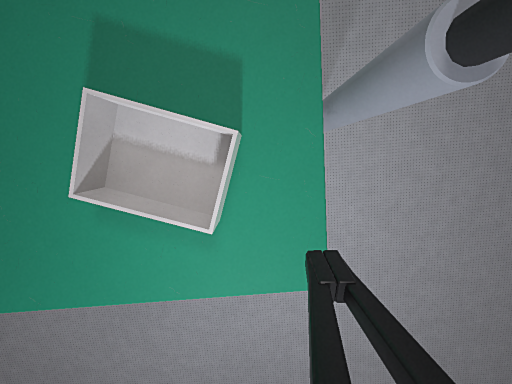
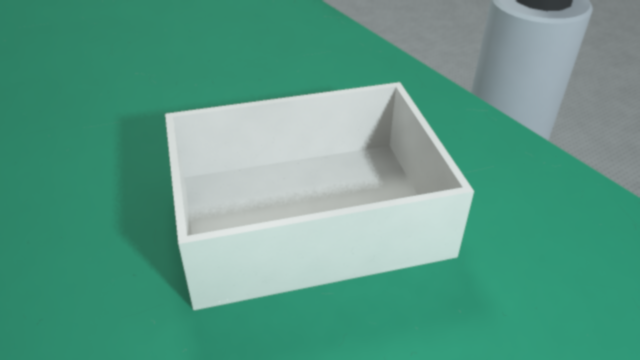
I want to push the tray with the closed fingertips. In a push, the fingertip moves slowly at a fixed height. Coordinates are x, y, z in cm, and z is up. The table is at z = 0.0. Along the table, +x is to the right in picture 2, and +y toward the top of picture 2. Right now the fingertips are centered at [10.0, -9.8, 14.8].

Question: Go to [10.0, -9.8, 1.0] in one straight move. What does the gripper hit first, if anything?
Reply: Nothing
